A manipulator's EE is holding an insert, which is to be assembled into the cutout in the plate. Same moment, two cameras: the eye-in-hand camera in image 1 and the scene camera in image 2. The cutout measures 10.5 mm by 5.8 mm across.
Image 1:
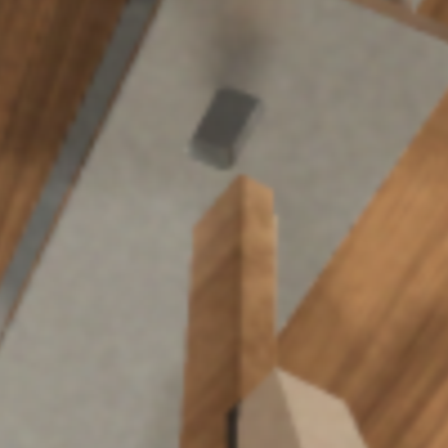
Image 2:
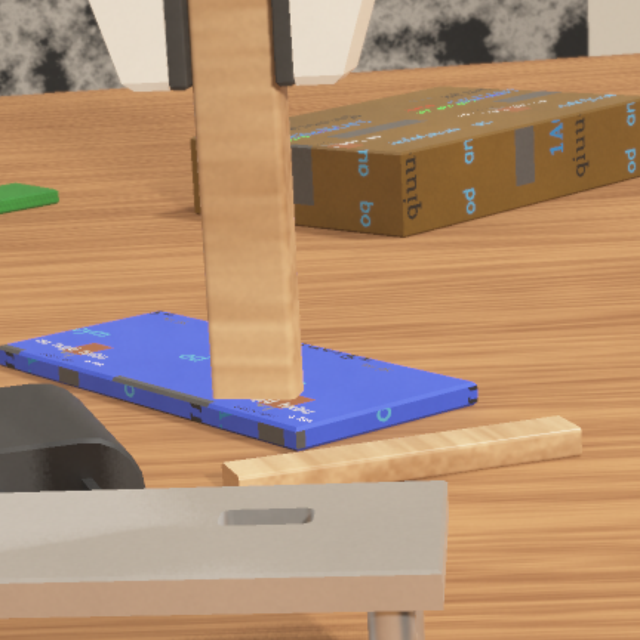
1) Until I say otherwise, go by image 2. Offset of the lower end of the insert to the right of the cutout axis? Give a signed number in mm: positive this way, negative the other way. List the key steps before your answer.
Leading end at x=258, y=393, cutout at x=266, y=516
Gap along the axis ≈ 14.2 mm
Pushed straight in, it lands at x=265, y=520
Its miss has a component of 0.8 px to the left
Scale that way ≈ 9.21 px/mm
Offset = 0.8 / 9.21 = 0.1 mm
Answer: -0.1
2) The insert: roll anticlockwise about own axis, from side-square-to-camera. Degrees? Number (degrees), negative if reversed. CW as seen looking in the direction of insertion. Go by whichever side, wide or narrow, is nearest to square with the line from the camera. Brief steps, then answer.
Across its leading end, its midline runs from x=216, y=393 to x=300, y=394
Square to the camera, that would run from x=215, y=396 to x=301, y=391
So it's rolled about 15° clockwise
Answer: -15
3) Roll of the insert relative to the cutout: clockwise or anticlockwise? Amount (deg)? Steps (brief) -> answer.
Across its leading end, its midline runs from x=216, y=393 to x=300, y=394
Matched to the cutout, that would run from x=215, y=395 to x=301, y=392
So it's rolled about 9° clockwise
Answer: 9 degrees clockwise
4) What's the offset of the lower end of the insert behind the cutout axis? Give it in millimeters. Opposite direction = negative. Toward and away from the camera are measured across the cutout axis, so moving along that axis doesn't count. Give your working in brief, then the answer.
Image 2: leading end at x=258, y=393, cutout at x=266, y=516
Image 1: leading end at x=233, y=212, cutout at x=225, y=129
Let g be the gap along the axis, d the offset away from image 2's camera, and s the offset to the right in image 2
s ≈ -0.1 mm
In image 2 it looks 13.2 mm out along the axis: 0.95 g + 0.3 d = 13.2
In image 1 it looks 1.1 mm across the axis (right is positive): -0.96 d + 0.29 s = 1.1
Solving: g = 14.3 mm, d = -1.2 mm
Answer: -1.2
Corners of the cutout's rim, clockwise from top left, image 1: x=221, y=83, x=270, y=102, x=229, y=173, x=182, y=155
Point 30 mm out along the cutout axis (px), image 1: x=218, y=312
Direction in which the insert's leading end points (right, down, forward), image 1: [0.06, -0.70, 0.71]
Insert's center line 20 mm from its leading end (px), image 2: x=247, y=208
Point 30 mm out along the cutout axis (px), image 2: x=250, y=246
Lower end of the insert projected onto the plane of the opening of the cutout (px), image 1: x=235, y=133
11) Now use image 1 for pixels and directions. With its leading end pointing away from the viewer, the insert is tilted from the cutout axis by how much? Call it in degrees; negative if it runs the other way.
0
